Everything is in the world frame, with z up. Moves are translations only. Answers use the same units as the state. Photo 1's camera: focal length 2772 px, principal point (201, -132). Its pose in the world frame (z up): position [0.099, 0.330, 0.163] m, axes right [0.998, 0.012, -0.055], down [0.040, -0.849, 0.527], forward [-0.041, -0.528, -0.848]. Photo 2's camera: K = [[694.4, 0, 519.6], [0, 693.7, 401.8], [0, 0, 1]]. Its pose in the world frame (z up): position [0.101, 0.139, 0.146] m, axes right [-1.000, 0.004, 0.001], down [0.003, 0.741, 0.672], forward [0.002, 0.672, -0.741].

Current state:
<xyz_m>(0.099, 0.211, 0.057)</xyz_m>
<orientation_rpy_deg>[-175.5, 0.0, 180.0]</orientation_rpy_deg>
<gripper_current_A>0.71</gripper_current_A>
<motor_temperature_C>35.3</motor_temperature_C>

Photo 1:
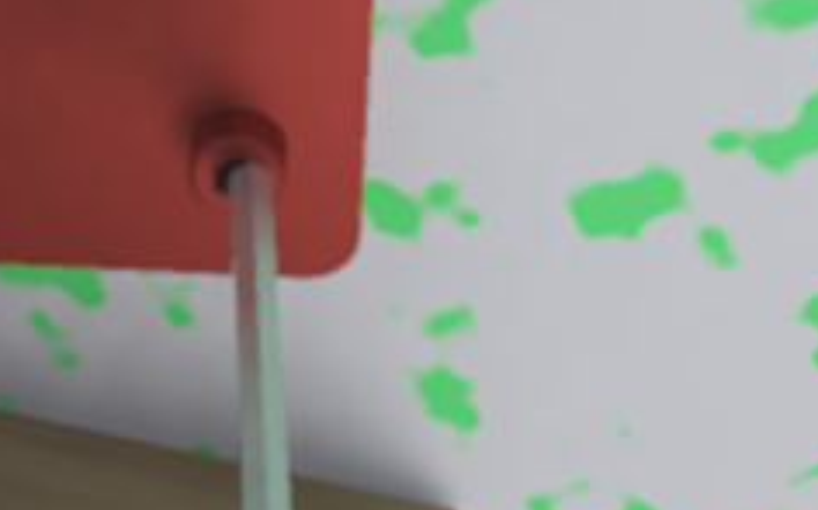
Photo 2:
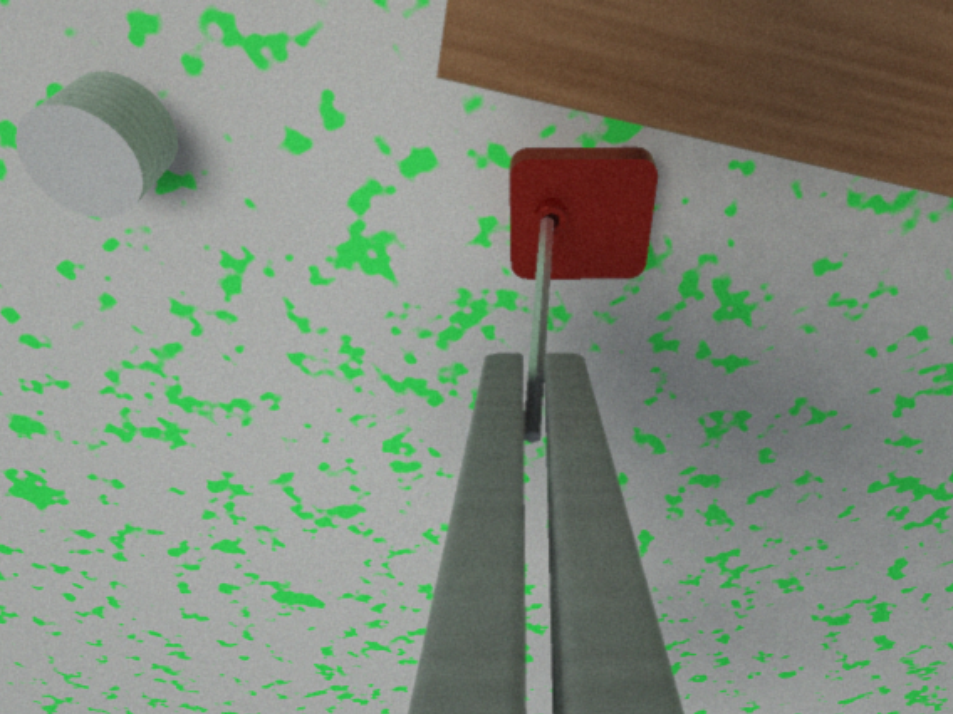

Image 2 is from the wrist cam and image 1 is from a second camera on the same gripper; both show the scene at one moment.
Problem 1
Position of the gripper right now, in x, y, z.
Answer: (0.099, 0.211, 0.057)
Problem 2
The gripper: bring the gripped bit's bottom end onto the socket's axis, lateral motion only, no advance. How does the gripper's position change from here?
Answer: (-0.001, 0.000, 0.000)
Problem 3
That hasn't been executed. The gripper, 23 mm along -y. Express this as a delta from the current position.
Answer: (0.000, -0.023, 0.000)
